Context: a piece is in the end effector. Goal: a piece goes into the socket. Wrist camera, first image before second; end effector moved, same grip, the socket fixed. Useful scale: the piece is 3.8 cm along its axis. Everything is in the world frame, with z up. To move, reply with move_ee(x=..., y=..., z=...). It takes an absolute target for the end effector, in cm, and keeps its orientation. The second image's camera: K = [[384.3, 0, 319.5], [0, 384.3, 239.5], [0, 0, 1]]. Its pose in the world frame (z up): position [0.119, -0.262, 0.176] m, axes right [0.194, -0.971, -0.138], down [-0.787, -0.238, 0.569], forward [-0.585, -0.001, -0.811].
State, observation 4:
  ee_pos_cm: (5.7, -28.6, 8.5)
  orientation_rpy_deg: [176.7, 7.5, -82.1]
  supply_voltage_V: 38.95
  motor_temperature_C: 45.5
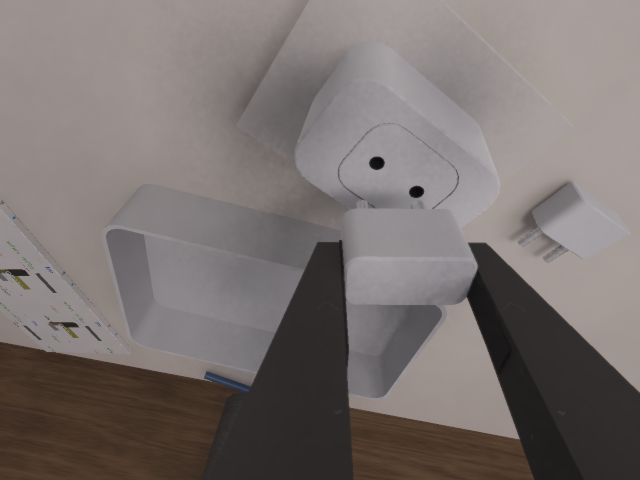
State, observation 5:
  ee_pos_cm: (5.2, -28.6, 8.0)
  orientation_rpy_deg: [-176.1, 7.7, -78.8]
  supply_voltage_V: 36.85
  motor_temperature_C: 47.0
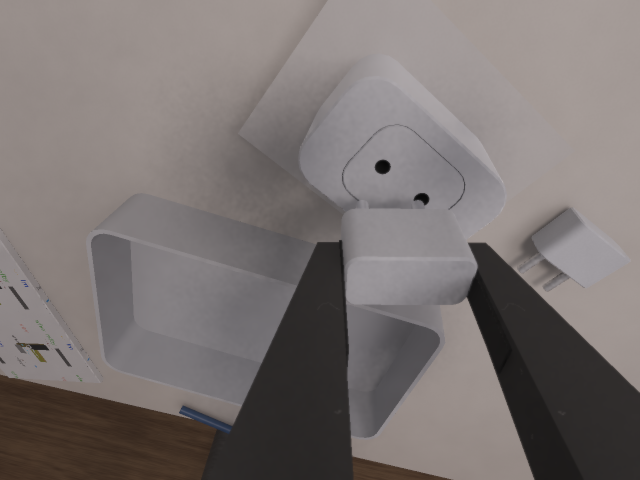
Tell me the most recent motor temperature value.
47.0 C

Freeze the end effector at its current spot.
move_ee(x=5.2, y=-28.6, z=8.0)

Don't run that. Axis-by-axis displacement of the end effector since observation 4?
(-0.5, 0.0, -0.5)
